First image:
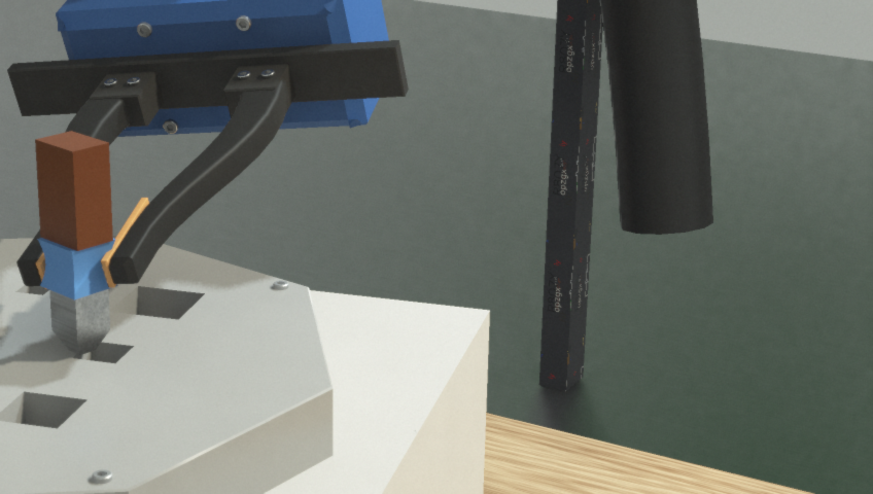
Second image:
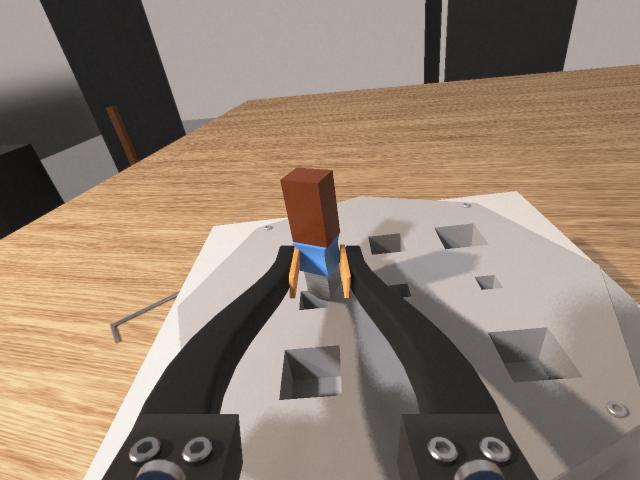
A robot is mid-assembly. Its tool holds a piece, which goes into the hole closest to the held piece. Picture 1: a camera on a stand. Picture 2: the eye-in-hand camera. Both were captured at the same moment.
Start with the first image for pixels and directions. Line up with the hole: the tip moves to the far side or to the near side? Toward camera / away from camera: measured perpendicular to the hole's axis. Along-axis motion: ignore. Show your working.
The first image: tip at (82, 350), hole at (103, 352)
The second image: tip at (326, 296), hole at (313, 299)
Let g be the gap along the axis, d the offset away from the first image's camera, and s the offset to the right in the first image
s ≈ -5.7 mm
In the first image it looks 0.9 mm out along the axis: 0.92 g + 0.39 d = 0.9
In the second image it looks 0.0 mm out along the axis: 0.75 g - 0.63 d - 0.19 s = 0.0
Solving: g = 0.2 mm, d = 1.9 mm
=> near side
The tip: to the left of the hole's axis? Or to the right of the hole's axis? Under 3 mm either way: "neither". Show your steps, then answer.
Tip at (82, 350), hole at (103, 352)
Gap along the axis ≈ 0.2 mm
Pushed straight in, it lands at (82, 350)
Its miss has a component of 21.1 px left
Scale that way ≈ 3.7 px/mm
Offset = 21.1 / 3.7 = 5.7 mm
=> left
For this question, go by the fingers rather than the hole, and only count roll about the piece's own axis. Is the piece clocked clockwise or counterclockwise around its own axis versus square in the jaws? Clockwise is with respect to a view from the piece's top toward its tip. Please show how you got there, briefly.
Across its tip, its midline runs from (74, 352) to (89, 347)
Square in the fingers, that would run from (78, 353) to (86, 346)
So it's rolled about 28° clockwise
=> clockwise
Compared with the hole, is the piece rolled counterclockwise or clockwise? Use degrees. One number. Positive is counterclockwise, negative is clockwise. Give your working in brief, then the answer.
Across its tip, its midline runs from (74, 352) to (89, 347)
Matched to the hole, that would run from (78, 353) to (86, 346)
So it's rolled about 27° clockwise
=> -27
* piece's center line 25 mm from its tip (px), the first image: (78, 265)
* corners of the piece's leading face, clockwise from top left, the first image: (68, 350), (83, 344), (95, 350), (80, 355)
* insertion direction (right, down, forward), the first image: [-0.02, 0.94, 0.34]
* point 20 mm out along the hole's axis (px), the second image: (307, 264)
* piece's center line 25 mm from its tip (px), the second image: (319, 252)
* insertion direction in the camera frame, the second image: [0.13, 0.84, 0.53]
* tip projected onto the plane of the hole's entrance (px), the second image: (326, 296)
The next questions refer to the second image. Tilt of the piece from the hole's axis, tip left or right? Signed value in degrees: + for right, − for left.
0
